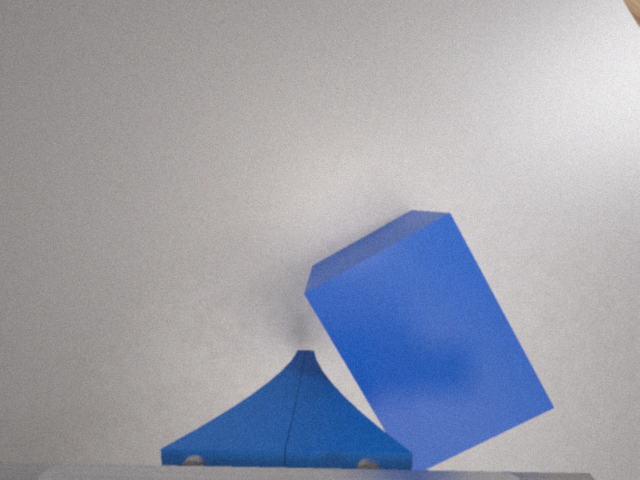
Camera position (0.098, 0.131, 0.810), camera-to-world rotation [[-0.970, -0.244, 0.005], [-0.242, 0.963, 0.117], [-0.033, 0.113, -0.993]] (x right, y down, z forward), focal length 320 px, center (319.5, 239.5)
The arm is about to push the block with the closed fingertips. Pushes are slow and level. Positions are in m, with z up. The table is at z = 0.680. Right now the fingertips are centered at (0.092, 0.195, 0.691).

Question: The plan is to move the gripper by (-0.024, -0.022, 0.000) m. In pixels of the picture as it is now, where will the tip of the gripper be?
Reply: (379, 328)

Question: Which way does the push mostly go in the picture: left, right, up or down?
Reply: right

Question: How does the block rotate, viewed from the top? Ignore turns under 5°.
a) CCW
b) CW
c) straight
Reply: c
